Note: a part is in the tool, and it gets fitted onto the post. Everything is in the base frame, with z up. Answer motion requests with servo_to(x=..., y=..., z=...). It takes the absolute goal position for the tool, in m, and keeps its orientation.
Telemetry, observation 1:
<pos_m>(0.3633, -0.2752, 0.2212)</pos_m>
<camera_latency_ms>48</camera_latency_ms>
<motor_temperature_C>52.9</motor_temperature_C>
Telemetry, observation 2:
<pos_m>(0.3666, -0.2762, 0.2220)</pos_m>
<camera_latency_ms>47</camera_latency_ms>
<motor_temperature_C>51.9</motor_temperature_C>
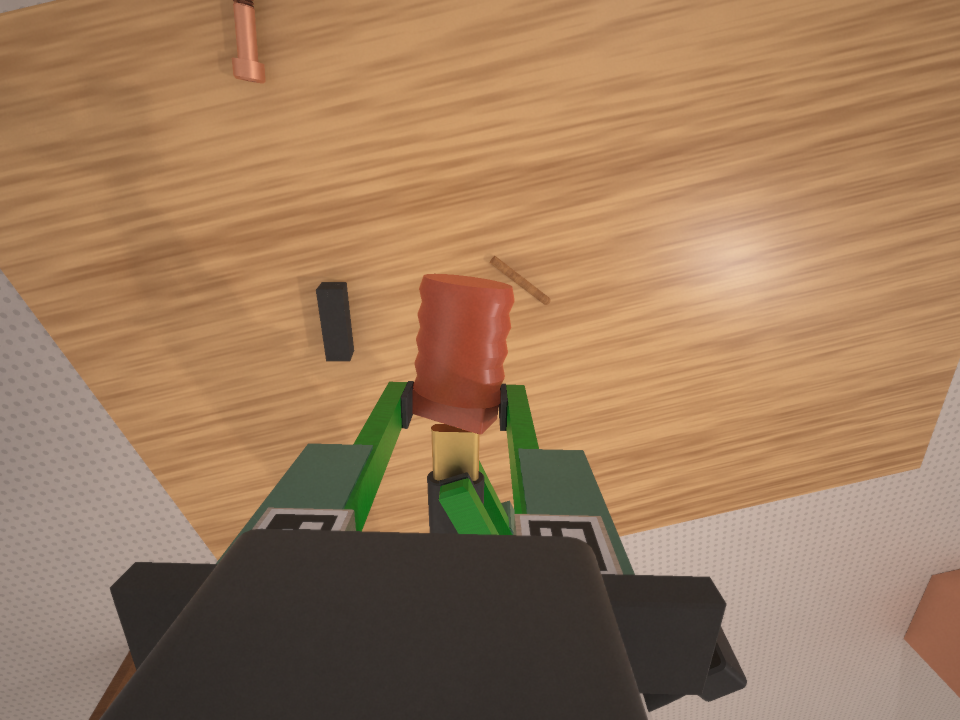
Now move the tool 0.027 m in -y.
servo_to(x=0.3666, y=-0.3032, z=0.2220)
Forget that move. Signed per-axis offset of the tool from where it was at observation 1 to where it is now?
(0.0033, -0.0010, 0.0008)
